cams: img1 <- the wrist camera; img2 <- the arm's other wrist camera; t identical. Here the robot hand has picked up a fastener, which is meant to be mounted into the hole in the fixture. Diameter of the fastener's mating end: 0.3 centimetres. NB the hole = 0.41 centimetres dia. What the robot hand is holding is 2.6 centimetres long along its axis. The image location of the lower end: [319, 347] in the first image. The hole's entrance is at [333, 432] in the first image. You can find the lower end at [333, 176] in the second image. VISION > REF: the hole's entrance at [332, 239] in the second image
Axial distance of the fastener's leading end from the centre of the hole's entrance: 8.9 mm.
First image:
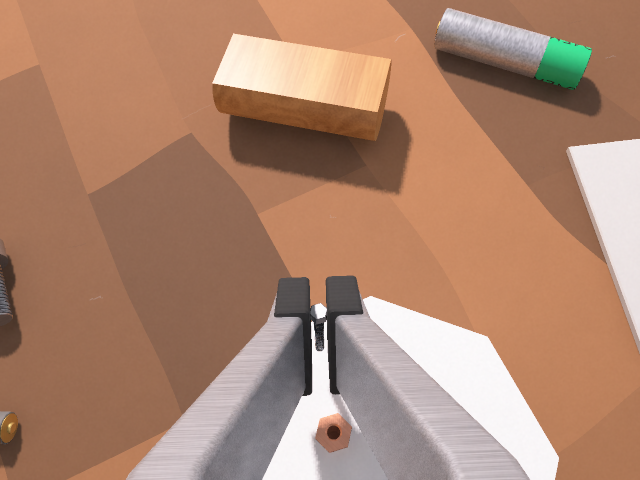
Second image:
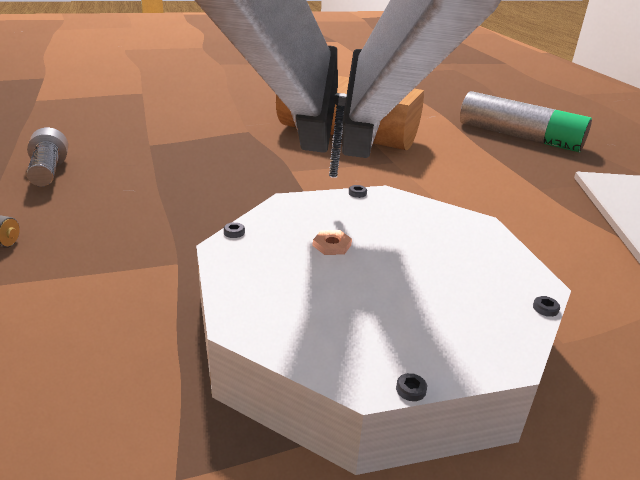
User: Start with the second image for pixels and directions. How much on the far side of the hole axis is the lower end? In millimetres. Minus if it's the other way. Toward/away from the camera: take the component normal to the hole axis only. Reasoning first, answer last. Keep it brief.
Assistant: Lower end at [333, 176], hole at [332, 239]
Gap along the axis ≈ 8.9 mm
Pushed straight in, it lands at [331, 200]
Its miss has a component of 38.3 px further from the camera
Scale that way ≈ 1.58 px/mm
Offset = 38.3 / 1.58 = 24.2 mm
Answer: 24.2
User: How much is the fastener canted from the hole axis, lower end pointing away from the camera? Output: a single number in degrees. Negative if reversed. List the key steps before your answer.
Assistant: If it were straight, the fastener would be seen about 65° from end-on
It's seen about 71° from end-on
Its back end leans 71 - 65 = 6° further from the camera, so its lower end points nearer to the camera
Answer: -6
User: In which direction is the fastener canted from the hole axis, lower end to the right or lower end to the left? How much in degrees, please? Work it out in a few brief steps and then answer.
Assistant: Lower end at [333, 176]
20 mm back along its center line: [339, 115]
If it were straight, that would be at [336, 117]
The difference has a component of 2.8 px to the right
At about 3.24 px/mm, that's 2.8 / 3.24 = 0.9 mm
Its back end leans asin(0.9 / 20) = 3° that way, so its lower end points to the left
Answer: Left, 3°
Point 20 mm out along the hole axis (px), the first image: [332, 423]
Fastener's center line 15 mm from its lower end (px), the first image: [319, 328]
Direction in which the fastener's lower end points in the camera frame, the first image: [0.01, 0.54, 0.84]
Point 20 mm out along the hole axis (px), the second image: [336, 178]
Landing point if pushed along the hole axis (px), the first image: [320, 354]
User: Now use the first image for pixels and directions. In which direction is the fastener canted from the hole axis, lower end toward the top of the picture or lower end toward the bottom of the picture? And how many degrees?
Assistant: Down, 7°
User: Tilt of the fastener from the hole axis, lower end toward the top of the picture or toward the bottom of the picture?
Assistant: Down
